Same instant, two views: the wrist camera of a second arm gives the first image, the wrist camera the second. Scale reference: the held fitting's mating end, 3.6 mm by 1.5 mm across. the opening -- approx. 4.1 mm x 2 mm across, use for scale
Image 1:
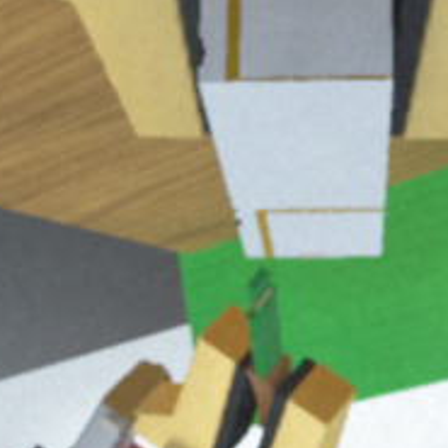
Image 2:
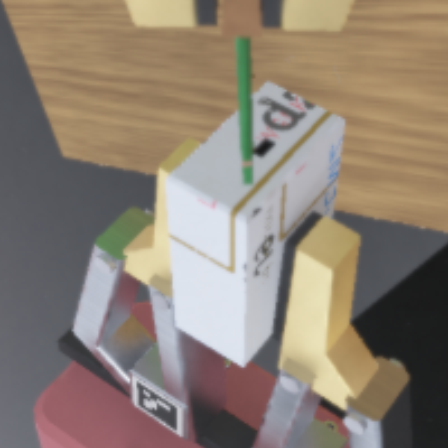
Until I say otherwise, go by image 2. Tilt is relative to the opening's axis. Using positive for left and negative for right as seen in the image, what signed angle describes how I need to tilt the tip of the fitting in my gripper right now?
2.0°

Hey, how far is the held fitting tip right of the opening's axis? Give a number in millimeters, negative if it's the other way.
-2.3

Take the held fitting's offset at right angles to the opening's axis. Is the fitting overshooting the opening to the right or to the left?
left

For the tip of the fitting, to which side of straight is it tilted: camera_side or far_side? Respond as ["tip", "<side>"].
["tip", "far_side"]

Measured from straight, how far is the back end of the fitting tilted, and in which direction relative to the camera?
5.8°, toward the camera

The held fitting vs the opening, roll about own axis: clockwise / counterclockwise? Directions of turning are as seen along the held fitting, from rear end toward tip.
counterclockwise

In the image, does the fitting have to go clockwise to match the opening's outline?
Yes.

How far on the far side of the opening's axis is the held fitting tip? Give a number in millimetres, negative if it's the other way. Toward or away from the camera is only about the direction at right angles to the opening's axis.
-15.3

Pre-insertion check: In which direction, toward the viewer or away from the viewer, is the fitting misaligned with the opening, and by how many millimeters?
Toward the viewer, 15.3 mm

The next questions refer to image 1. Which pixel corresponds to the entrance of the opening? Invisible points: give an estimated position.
[305, 145]

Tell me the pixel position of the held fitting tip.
[258, 278]

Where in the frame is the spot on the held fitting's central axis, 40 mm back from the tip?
[271, 381]

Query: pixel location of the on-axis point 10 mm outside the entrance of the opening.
[309, 179]

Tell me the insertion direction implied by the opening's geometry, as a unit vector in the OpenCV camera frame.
[-0.04, -0.23, -0.97]

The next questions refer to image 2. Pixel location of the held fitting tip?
[248, 176]

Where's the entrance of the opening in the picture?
[263, 147]

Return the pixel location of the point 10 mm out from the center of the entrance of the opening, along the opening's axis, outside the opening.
[265, 103]

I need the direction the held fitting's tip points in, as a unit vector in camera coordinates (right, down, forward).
[-0.01, 0.53, 0.85]

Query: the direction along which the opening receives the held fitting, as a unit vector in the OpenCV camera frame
[-0.05, 0.61, 0.79]

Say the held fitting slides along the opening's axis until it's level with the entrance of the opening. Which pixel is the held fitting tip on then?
[247, 217]

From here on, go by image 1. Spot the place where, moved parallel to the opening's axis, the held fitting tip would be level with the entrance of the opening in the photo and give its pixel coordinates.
[251, 253]
